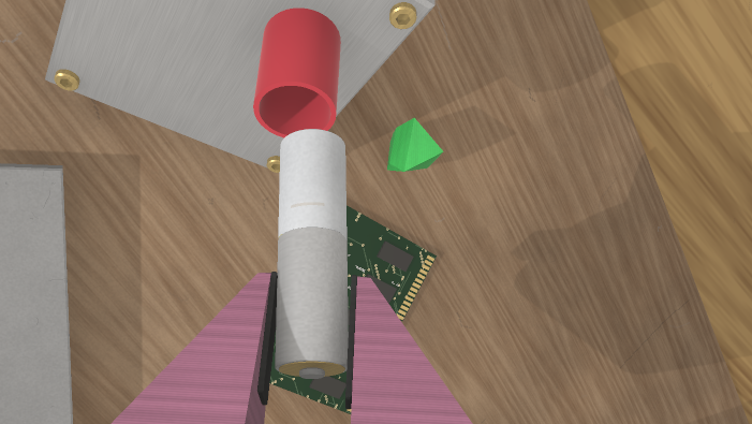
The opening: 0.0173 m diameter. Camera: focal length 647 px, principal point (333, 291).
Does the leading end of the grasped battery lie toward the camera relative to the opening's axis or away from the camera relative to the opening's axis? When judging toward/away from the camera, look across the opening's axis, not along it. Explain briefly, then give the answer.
Leading end at (312, 146), opening at (294, 112)
Gap along the axis ≈ 15.4 mm
Pushed straight in, it lands at (317, 93)
Its miss has a component of 21.1 px toward the camera
Scale that way ≈ 3.03 px/mm
Offset = 21.1 / 3.03 = 7.0 mm
Answer: toward
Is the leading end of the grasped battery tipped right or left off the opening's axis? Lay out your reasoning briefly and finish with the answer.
Leading end at (312, 146)
50 mm back along its center line: (312, 370)
If it were straight, that would be at (295, 359)
The difference has a component of 18.9 px right
At about 5.29 px/mm, that's 18.9 / 5.29 = 3.6 mm
Its back end leans asin(3.6 / 50) = 4° that way, so its leading end points left
Answer: left
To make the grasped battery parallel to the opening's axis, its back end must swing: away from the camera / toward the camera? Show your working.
If it were straight, the grasped battery would be seen about 50° from end-on
It's seen about 58° from end-on
Its back end leans 58 - 50 = 8° away from the camera, so its leading end points toward the camera
Answer: toward
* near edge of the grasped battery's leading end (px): (315, 127)
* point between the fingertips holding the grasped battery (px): (314, 282)
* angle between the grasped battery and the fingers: 10°
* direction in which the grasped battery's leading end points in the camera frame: [-0.01, -0.94, 0.34]
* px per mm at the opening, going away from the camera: 2.9
